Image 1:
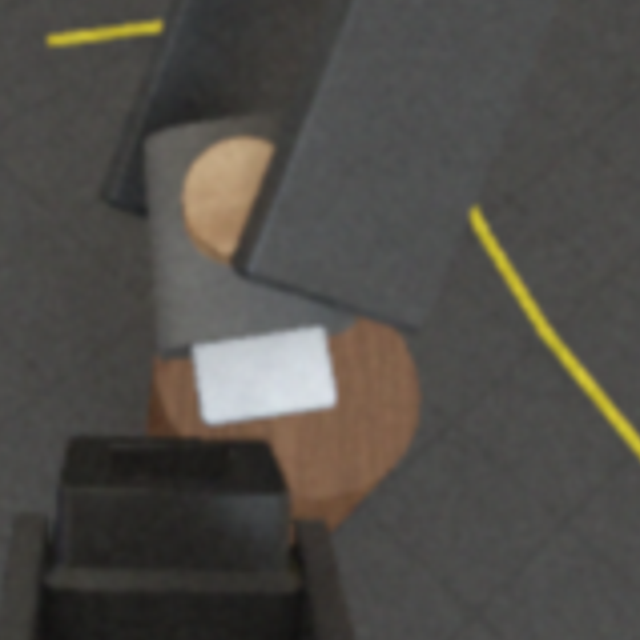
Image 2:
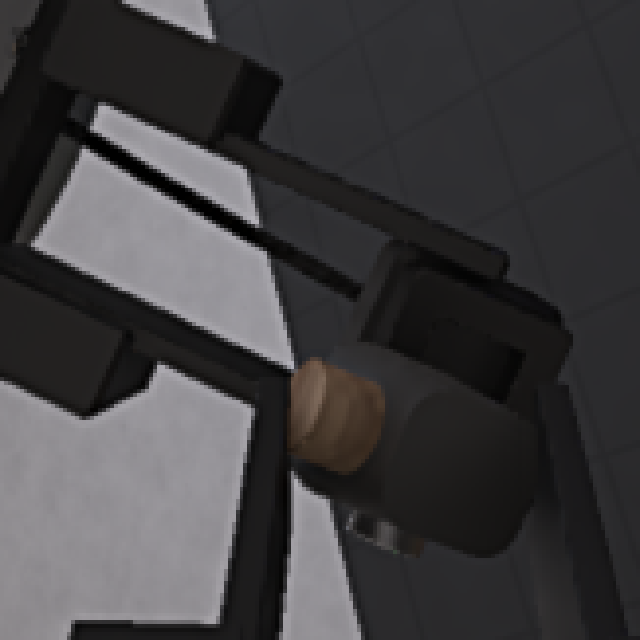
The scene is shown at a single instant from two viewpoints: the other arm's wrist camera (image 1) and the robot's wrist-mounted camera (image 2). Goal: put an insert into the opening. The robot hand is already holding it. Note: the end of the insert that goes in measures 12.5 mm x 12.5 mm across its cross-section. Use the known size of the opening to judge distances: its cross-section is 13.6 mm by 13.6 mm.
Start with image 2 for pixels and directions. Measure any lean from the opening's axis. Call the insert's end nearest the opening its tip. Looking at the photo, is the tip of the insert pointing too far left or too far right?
It's pointing too far left.

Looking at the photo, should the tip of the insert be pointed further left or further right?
It should be pointed further right.

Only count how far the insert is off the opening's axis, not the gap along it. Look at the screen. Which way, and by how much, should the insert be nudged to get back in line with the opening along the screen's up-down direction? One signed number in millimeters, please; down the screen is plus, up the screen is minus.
-2.9 mm

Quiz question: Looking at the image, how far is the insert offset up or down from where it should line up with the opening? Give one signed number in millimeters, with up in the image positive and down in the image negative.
-2.9 mm

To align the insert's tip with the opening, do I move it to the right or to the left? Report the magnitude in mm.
15.3 mm right

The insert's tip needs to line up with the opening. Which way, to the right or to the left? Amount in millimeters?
15.3 mm right

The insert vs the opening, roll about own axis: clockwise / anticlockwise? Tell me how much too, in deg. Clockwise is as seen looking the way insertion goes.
1 degree clockwise

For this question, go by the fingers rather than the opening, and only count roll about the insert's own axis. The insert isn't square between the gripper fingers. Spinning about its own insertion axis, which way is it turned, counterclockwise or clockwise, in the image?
clockwise

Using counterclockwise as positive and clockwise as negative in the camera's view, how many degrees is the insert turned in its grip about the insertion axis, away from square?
-23°

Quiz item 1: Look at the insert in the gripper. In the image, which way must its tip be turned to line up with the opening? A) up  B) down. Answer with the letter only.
A

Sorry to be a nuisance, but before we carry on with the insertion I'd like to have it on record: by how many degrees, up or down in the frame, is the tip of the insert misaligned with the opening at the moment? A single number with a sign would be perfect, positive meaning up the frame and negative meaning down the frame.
-3°
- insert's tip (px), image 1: [266, 415]
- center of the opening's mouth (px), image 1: [171, 460]
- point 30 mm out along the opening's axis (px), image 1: [177, 190]
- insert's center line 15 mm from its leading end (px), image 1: [242, 269]
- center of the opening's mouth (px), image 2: [463, 380]
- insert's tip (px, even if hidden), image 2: [359, 421]
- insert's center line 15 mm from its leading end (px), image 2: [410, 447]
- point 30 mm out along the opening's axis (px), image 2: [517, 445]
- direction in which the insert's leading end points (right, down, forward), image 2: [-0.39, -0.03, 0.92]
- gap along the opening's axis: 8.1 mm
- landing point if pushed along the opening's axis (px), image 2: [351, 404]
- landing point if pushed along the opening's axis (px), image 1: [263, 493]
